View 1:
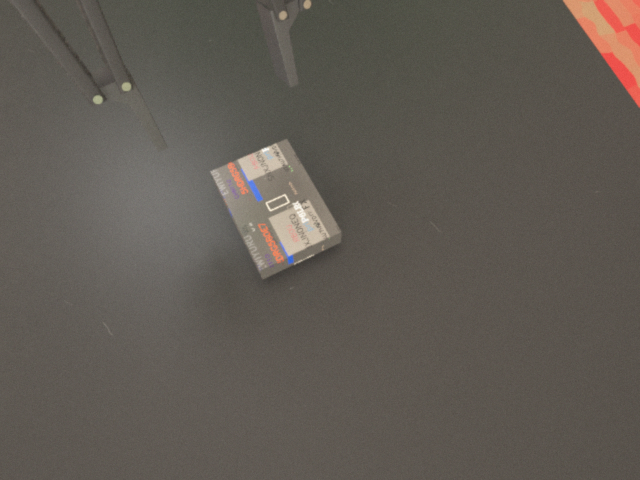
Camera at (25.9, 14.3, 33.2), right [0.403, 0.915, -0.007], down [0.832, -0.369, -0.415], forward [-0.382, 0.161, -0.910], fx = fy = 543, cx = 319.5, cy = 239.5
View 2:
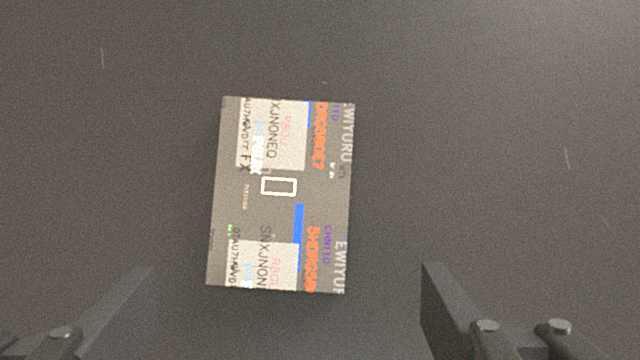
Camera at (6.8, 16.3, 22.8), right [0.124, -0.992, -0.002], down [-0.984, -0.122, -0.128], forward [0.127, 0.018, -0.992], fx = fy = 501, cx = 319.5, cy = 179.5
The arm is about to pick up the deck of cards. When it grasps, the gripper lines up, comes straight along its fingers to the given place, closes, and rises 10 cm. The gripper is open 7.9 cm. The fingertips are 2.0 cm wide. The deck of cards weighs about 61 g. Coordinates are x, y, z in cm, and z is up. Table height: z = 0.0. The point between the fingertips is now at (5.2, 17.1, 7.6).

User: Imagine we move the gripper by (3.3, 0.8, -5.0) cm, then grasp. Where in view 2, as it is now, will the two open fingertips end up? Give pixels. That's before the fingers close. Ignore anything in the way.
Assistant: (189, 199) and (383, 196)

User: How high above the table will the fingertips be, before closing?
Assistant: 2.6 cm

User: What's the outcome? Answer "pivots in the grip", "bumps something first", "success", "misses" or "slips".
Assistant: misses
